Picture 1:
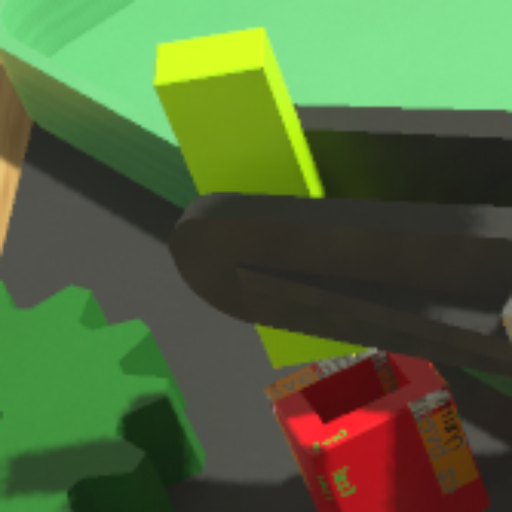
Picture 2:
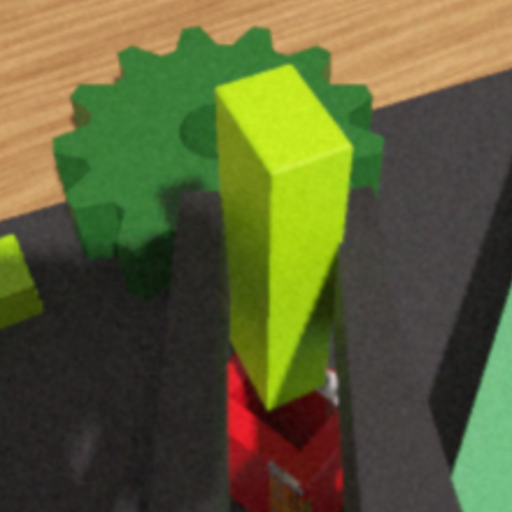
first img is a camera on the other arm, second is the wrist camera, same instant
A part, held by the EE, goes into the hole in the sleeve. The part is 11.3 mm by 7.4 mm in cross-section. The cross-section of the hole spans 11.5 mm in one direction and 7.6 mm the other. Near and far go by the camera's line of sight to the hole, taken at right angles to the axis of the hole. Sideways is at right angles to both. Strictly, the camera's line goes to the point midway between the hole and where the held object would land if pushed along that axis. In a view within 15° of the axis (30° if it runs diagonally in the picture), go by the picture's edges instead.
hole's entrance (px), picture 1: (355, 386)
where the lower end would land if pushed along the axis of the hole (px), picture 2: (275, 393)

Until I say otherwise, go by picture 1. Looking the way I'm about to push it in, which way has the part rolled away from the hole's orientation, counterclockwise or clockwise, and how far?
Clockwise, 24°.

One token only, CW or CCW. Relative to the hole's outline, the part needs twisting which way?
CCW
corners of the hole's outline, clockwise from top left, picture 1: (298, 390), (384, 348), (411, 383), (324, 425)
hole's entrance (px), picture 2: (283, 401)

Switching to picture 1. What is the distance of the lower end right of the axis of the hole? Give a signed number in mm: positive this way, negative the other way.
-1
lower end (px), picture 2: (275, 359)
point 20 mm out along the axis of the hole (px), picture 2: (282, 312)
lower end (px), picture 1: (322, 340)
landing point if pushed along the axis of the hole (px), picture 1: (343, 390)
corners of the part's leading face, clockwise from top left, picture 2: (226, 333), (281, 311), (325, 385), (267, 410)

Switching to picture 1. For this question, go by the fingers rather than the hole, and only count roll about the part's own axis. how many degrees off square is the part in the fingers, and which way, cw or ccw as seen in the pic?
25° ccw

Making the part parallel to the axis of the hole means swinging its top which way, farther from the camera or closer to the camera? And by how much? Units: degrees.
closer, 2°
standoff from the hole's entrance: 8 mm

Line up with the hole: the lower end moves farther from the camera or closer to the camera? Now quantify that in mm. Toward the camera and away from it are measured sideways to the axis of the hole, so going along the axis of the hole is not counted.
0 mm
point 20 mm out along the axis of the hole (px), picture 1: (303, 261)
